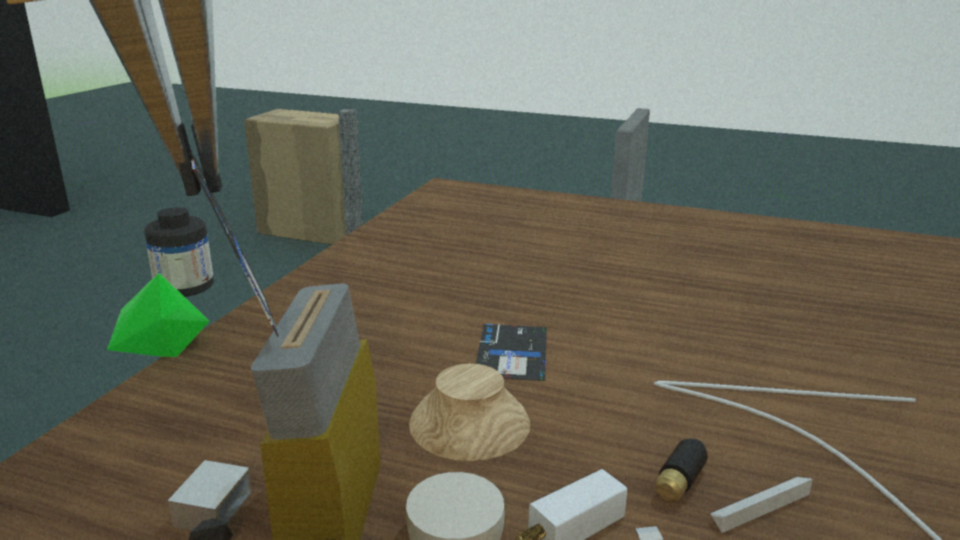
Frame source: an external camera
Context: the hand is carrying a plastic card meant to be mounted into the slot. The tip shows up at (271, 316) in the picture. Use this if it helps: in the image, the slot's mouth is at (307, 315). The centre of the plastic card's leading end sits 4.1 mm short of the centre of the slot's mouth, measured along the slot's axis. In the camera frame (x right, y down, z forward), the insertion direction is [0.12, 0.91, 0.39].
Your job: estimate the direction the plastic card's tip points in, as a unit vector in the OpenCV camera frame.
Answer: [0.31, 0.86, 0.41]
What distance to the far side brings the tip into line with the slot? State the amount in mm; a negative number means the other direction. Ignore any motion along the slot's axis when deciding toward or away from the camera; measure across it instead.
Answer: 0
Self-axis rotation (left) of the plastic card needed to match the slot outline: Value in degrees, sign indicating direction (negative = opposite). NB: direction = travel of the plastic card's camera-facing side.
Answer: 24.9
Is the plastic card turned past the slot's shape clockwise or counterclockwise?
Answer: counterclockwise
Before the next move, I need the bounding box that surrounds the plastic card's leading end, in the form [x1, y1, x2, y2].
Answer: [264, 299, 278, 336]
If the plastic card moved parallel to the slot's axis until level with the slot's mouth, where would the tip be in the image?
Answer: (273, 324)
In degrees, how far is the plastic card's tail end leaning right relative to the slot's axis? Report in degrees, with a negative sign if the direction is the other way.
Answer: -11.0
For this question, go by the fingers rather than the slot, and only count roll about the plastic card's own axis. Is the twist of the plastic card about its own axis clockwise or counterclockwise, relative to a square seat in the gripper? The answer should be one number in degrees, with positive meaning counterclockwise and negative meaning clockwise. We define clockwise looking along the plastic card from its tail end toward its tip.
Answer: 13.0
